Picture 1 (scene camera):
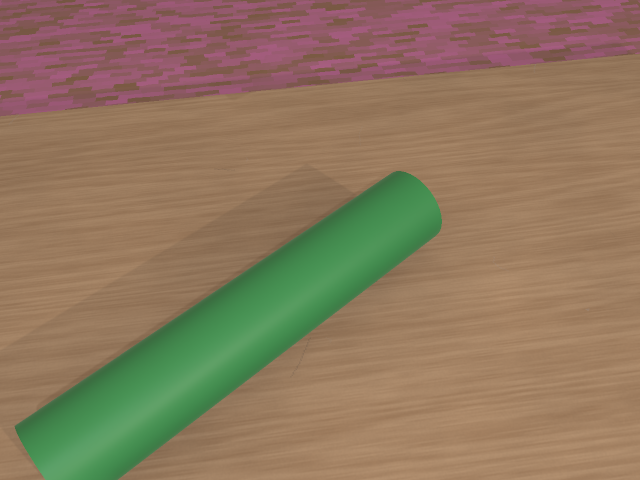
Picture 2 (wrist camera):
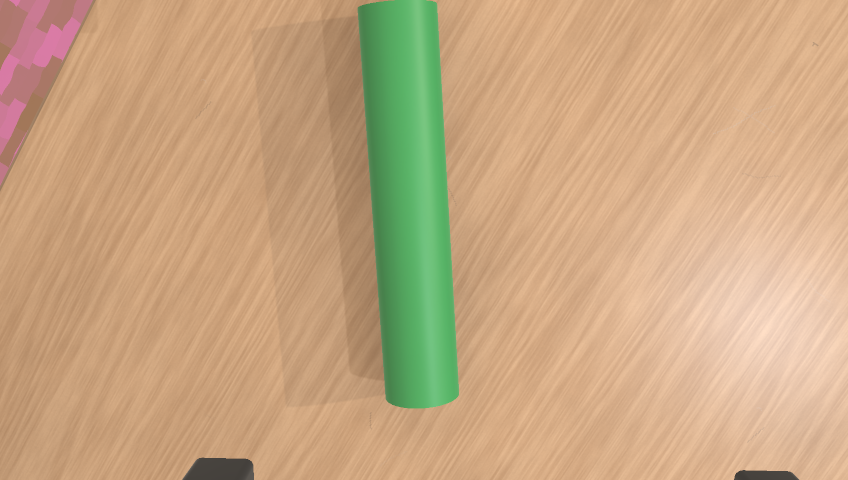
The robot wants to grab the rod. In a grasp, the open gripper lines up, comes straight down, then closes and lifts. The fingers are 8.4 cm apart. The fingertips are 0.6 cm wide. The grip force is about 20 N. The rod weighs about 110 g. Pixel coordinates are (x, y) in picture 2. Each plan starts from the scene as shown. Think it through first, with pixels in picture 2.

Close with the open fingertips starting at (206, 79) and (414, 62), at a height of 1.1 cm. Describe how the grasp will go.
Way in: a finger hits the rod at (413, 49).
Answer: A finger hits the rod on the way in.

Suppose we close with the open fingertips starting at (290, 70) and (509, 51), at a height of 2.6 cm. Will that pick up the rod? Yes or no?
Way in: clear.
The fingers overlap it by 0.5 cm from their tips.
They meet a corner or a slope.
That's too steep for friction to hold.
Answer: No

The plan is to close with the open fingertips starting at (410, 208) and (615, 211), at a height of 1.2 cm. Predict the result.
Way in: a finger hits the rod at (407, 205).
Answer: A finger hits the rod on the way in.

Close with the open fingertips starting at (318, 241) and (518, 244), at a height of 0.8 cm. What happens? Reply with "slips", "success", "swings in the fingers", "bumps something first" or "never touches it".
Way in: clear.
The fingers overlap it by 2.3 cm from their tips.
Width at the pads: 3.1 cm
Once gripped, the pads press on it about 5° from head-on.
Weight: about 110 g
Center of mass: (410, 208), 1.6 cm horizontally from the middle of where it's gripped
The pads can hold that.
Answer: success

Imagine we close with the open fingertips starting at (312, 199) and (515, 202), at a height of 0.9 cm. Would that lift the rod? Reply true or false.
Way in: clear.
The fingers overlap it by 2.2 cm from their tips.
Width at the pads: 3.1 cm
Once gripped, the pads press on it head-on.
Weight: about 110 g
Center of mass: (410, 208), 0.2 cm horizontally from the middle of where it's gripped
The pads can hold that.
Answer: true

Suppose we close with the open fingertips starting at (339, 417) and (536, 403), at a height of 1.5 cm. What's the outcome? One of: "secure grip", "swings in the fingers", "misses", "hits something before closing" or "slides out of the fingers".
Way in: clear.
Between the pads: nothing. They close 0.4 cm to the side of it.
Answer: misses

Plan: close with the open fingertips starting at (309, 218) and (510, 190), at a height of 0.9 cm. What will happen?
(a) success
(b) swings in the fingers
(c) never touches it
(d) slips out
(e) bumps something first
Way in: clear.
The fingers overlap it by 2.2 cm from their tips.
Width at the pads: 3.1 cm
Once gripped, the pads press on it about 5° from head-on.
Weight: about 110 g
Center of mass: (410, 208), 0.1 cm horizontally from the middle of where it's gripped
The pads can hold that.
Answer: a

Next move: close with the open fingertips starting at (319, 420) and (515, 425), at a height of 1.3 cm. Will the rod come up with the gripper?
Way in: clear.
Between the pads: nothing. They close 0.9 cm to the side of it.
Answer: No
